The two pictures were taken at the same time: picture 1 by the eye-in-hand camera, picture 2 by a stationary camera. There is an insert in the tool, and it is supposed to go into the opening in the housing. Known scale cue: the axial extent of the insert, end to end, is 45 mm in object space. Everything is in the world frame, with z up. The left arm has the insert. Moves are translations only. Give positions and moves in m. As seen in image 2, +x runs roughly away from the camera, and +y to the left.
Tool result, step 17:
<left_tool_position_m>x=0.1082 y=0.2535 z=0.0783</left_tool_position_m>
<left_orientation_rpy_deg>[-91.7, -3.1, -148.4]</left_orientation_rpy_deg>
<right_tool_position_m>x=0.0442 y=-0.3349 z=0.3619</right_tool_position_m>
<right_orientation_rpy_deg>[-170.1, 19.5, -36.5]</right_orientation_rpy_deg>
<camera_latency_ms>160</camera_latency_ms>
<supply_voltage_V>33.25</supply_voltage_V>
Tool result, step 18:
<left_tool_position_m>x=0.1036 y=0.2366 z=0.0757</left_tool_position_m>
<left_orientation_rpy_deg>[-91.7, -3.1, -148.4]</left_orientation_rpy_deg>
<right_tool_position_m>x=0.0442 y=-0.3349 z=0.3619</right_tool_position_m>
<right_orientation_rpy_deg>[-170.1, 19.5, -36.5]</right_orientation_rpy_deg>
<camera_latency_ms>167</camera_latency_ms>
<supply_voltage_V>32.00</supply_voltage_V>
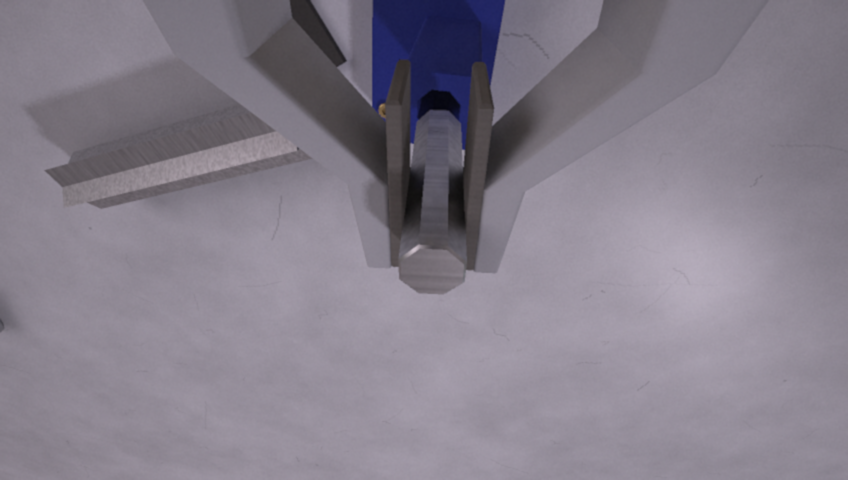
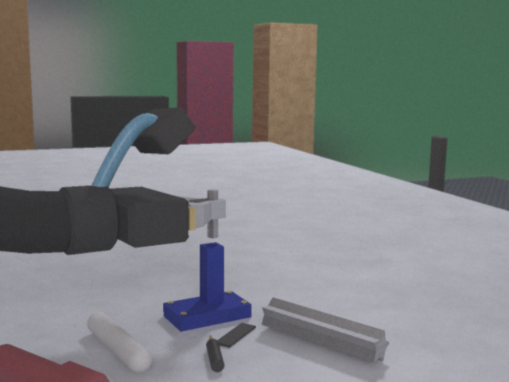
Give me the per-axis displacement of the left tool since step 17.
x=-0.0046 y=-0.0169 z=-0.0026
